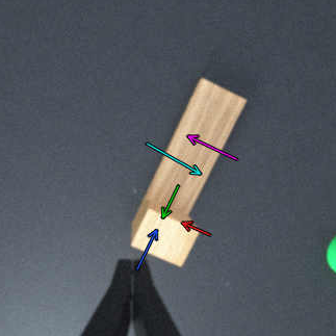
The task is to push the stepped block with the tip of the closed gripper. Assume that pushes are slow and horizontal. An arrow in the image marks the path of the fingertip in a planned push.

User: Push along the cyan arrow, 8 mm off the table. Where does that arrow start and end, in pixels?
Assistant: From (146, 143) to (200, 173)

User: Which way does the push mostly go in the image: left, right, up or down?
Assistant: right

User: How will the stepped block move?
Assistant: It slides, and turns clockwise by about 45° (seen from above).
